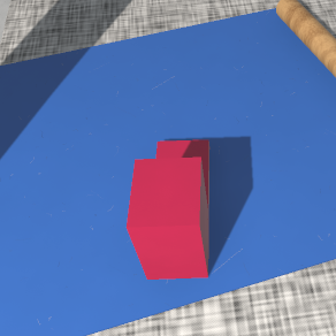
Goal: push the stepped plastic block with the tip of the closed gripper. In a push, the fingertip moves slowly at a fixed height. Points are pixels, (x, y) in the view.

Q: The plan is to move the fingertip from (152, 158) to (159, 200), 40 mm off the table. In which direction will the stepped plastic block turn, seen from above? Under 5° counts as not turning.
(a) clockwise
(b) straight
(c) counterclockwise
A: c
